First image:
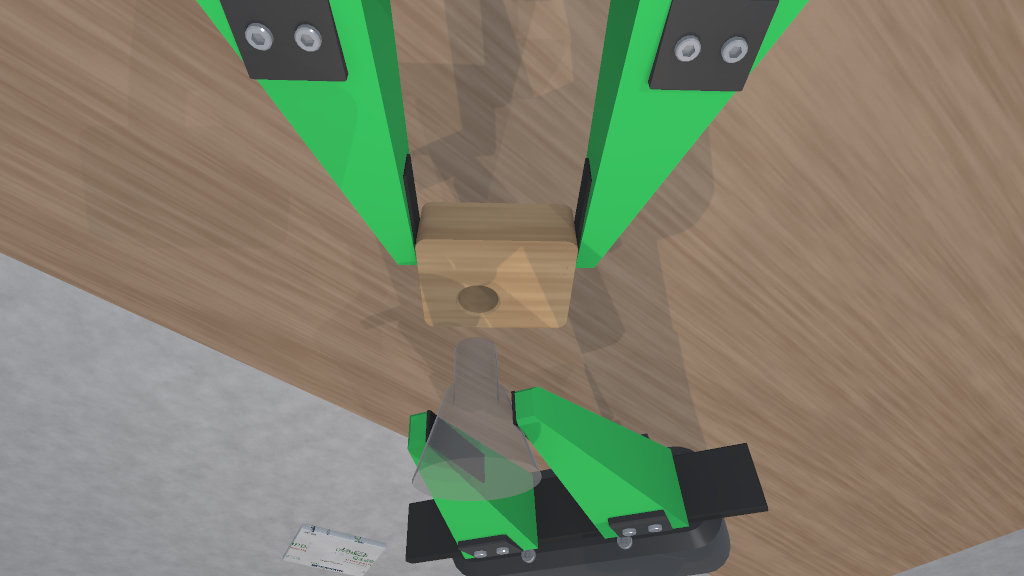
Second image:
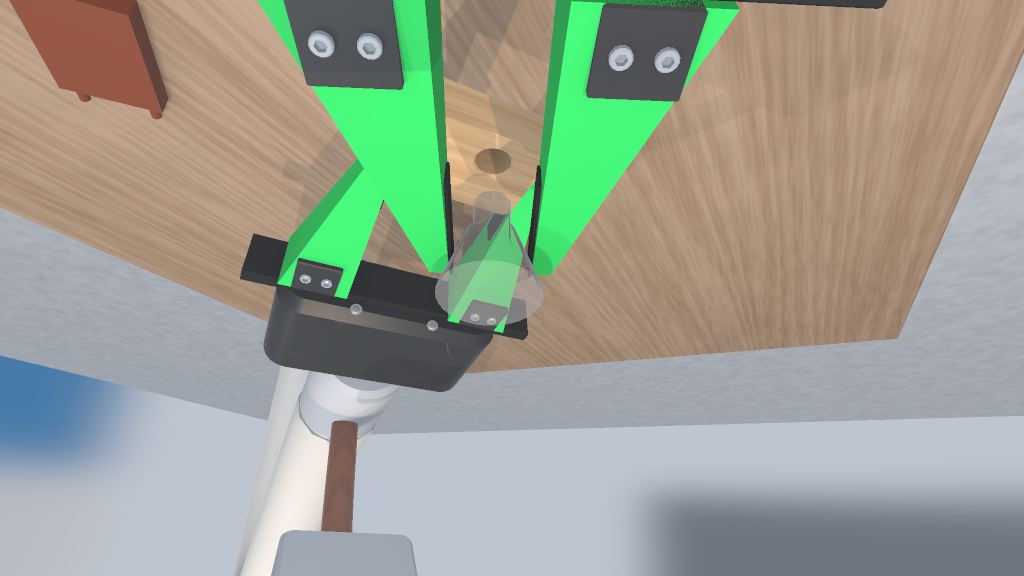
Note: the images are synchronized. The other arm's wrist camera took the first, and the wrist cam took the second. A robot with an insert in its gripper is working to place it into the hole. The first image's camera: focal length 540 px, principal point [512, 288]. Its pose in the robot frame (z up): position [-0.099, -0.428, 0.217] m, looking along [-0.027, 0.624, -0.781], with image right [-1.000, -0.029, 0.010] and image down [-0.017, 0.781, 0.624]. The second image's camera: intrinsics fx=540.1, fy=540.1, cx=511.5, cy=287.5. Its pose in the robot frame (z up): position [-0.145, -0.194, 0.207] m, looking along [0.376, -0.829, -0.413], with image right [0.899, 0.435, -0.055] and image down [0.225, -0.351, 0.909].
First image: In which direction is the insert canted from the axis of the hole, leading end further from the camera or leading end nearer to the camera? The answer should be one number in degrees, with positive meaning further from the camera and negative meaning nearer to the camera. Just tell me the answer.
-6.0
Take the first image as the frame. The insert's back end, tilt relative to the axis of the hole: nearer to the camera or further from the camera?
Further
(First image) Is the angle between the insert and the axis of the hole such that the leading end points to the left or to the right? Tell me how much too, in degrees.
Left, 2.9°
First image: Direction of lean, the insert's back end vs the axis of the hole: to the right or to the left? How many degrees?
Right, 2.9°
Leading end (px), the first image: [475, 347]
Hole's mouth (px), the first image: [478, 301]
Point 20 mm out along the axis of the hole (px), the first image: [475, 357]
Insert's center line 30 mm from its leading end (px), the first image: [477, 458]
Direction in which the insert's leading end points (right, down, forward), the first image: [-0.05, -0.79, 0.62]
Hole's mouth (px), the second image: [493, 163]
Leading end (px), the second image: [492, 203]
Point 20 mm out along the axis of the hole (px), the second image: [491, 211]
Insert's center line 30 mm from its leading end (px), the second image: [490, 280]
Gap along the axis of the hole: 17.0 mm
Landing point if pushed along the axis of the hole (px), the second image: [493, 163]
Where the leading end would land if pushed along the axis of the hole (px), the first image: [477, 301]
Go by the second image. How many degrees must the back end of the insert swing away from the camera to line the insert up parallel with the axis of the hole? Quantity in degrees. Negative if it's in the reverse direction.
6.7
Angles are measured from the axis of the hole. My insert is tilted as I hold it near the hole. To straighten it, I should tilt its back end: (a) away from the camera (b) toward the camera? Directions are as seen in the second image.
a
